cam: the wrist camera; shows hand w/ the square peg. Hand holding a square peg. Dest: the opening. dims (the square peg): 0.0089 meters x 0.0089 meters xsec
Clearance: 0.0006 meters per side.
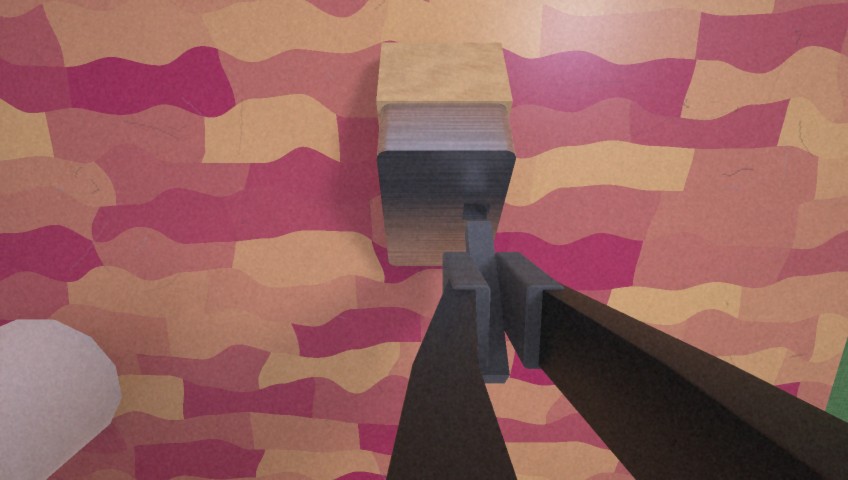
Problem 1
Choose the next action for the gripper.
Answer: It's lined up and straight, so push it straight in.

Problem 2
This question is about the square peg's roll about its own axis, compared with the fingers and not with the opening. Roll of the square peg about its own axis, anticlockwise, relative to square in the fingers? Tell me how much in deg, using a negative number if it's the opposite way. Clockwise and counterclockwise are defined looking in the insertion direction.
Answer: 0.0

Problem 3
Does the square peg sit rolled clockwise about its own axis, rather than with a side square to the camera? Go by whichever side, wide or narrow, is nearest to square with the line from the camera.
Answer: Yes
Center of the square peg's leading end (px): (477, 228)
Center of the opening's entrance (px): (476, 211)
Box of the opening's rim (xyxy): [461, 203, 490, 219]
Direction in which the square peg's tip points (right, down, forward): [0.00, -0.83, 0.55]
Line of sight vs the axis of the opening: 51.8°
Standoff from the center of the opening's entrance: 8.0 mm
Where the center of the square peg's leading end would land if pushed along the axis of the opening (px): (476, 211)
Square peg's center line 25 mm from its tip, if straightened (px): (483, 286)
